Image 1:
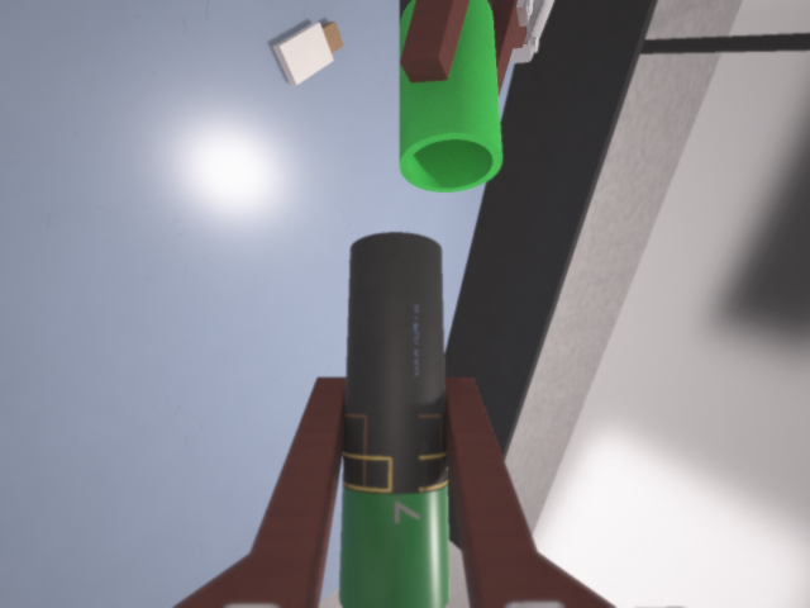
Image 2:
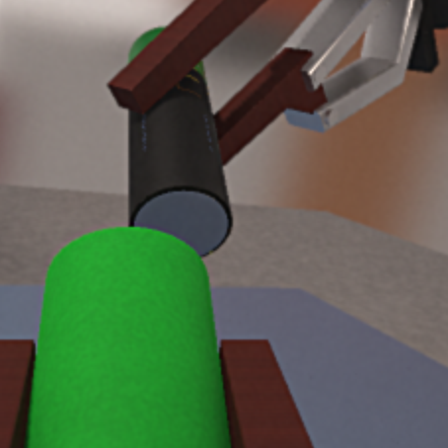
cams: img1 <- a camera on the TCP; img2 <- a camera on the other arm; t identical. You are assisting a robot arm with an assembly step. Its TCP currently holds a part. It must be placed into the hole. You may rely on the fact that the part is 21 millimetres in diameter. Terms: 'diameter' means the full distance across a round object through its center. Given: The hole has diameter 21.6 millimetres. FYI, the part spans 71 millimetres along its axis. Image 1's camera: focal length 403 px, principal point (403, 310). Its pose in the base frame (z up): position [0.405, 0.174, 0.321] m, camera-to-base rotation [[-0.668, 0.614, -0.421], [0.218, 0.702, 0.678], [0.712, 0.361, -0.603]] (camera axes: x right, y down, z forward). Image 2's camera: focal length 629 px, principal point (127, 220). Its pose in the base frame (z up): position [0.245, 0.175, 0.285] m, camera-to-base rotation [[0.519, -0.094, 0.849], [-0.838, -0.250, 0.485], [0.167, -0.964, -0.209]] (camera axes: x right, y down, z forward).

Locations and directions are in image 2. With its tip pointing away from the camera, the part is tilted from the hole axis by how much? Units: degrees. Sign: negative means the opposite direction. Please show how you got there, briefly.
Tip at (180, 227)
50 mm back along its center line: (168, 97)
If it were straight, that would be at (168, 96)
The difference has a component of 0.6 px farther from the camera
At about 3.35 px/mm, that's 0.6 / 3.35 = 0.2 mm
Its rear end leans asin(0.2 / 50) = 0° that way
Answer: 0
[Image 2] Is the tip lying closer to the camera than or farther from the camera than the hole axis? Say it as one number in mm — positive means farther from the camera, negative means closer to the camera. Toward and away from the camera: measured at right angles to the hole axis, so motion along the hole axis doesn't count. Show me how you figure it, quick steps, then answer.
Image 2: tip at (180, 227), hole at (127, 286)
Image 1: tip at (396, 249), hole at (450, 166)
Let g be the gap along the axis, d the offset away from image 2's camera, and s the offset to the right in image 2
s ≈ 10.0 mm
In image 2 it looks 11.8 mm out along the axis: 0.74 g - 0.67 d + 0.04 s = 11.8
In image 1 it looks -12.9 mm across the axis (right is positive): -0.97 d - 0.22 s = -12.9
Solving: g = 25.4 mm, d = 11.0 mm
Answer: 11.0
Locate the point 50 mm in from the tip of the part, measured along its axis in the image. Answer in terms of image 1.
(394, 483)
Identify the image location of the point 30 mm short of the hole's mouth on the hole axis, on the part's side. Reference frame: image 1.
(453, 277)
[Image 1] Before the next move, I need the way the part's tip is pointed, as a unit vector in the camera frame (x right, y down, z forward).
[0.00, -0.97, 0.23]
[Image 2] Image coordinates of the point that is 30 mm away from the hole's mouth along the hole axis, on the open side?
(127, 171)
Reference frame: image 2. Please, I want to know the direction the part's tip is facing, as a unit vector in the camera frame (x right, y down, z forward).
[0.00, 0.67, -0.74]
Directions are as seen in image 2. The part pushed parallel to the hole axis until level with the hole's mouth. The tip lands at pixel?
(190, 326)
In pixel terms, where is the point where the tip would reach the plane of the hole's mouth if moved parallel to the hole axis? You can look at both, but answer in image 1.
(396, 153)
